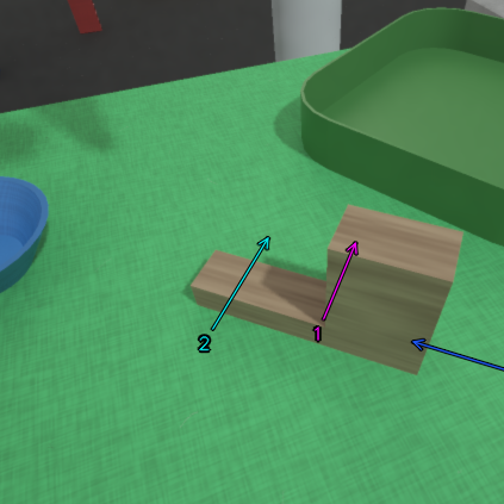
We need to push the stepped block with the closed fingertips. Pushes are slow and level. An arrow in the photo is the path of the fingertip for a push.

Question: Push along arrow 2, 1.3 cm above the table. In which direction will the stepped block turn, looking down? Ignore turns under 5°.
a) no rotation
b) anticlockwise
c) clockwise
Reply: c
